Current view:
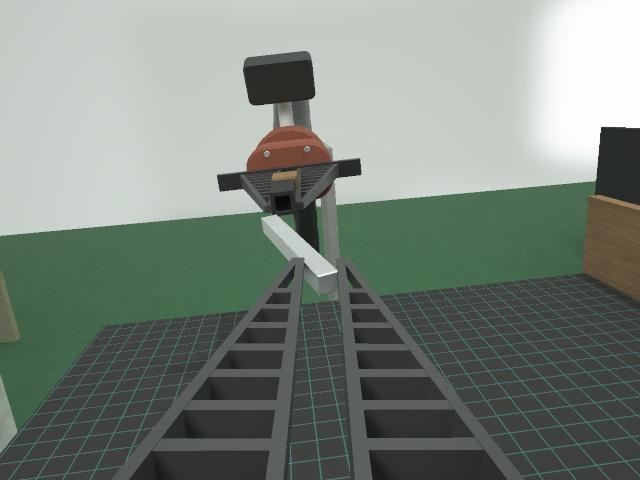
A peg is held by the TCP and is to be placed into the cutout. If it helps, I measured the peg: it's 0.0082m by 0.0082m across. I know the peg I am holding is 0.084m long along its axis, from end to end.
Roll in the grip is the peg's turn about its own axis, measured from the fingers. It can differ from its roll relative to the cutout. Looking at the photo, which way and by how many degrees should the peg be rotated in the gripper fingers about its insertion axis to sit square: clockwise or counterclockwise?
clockwise, 7°
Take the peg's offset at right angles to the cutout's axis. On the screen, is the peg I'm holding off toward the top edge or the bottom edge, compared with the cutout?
bottom
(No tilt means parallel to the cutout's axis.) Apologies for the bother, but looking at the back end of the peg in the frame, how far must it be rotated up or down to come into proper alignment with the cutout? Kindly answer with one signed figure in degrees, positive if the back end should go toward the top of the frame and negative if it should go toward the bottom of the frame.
+2°
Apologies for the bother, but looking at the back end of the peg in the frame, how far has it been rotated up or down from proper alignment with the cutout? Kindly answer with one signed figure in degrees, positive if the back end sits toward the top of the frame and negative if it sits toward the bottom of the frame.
-2°
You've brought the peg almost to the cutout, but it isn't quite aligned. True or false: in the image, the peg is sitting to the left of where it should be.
True
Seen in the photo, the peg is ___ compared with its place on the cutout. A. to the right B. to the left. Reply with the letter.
B
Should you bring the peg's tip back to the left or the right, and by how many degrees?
The right, 19°
